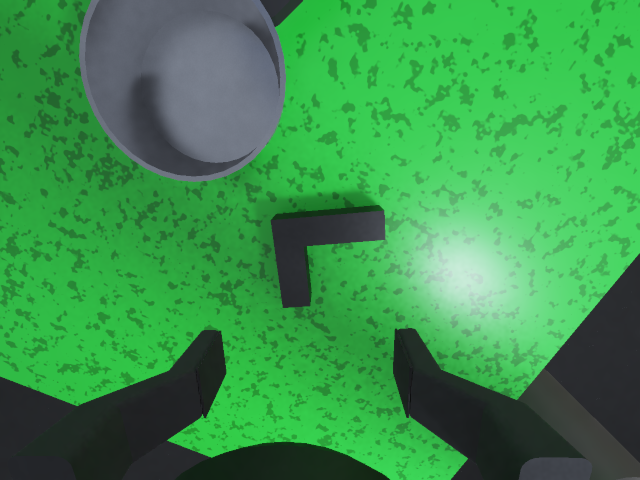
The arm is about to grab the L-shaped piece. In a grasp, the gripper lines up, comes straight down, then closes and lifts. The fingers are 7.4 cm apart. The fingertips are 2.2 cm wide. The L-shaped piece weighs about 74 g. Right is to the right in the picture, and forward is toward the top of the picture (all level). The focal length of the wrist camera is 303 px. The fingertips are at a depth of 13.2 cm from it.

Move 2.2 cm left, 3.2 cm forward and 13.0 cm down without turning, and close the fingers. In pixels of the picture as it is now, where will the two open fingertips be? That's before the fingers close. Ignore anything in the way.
(245, 219) and (335, 217)

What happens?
A finger hits the L-shaped piece on the way in.

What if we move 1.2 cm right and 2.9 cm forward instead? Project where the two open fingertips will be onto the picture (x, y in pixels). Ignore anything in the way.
(247, 292) and (428, 290)

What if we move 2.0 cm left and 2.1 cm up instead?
(154, 385) and (352, 384)
